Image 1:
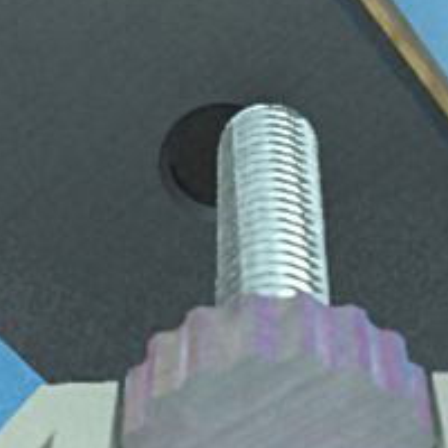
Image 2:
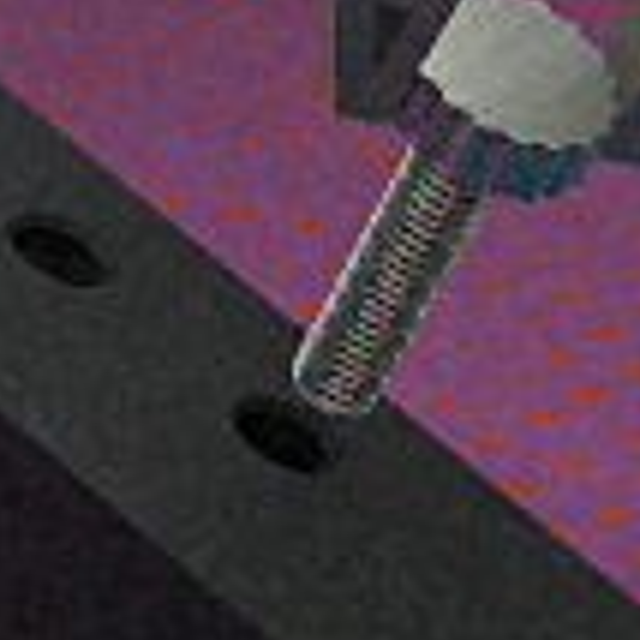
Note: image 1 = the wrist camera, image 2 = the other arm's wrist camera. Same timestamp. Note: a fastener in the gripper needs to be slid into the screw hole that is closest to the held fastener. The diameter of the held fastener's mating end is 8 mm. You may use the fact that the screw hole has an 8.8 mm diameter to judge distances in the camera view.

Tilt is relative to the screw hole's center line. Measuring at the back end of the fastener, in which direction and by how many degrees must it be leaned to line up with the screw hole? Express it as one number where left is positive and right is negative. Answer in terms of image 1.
-5°
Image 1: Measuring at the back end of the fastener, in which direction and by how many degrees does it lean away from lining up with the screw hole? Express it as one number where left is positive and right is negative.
+5°
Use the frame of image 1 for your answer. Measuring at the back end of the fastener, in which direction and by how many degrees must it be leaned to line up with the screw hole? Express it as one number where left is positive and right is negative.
-5°
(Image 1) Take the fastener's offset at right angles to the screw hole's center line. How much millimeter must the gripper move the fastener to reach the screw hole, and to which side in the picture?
4 mm to the left
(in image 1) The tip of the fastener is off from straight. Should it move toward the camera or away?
away
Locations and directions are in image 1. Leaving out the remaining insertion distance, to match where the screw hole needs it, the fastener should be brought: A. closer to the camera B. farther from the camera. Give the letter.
B
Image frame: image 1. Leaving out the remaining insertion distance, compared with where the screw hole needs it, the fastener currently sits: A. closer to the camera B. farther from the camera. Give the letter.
A
